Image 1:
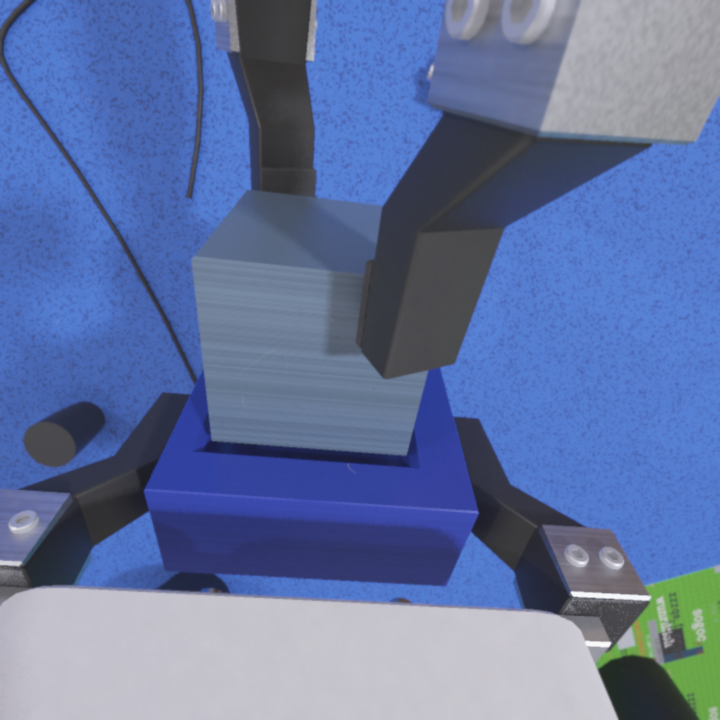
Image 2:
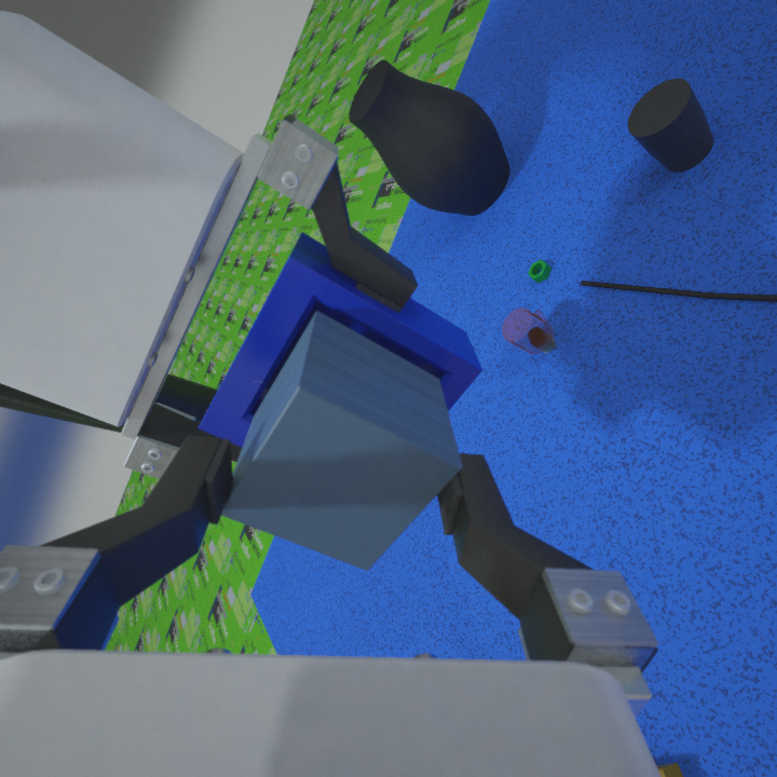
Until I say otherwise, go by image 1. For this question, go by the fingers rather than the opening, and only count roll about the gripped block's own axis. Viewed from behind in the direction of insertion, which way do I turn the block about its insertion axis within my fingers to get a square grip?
Anticlockwise
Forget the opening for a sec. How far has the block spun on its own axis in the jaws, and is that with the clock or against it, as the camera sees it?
26 degrees with the clock
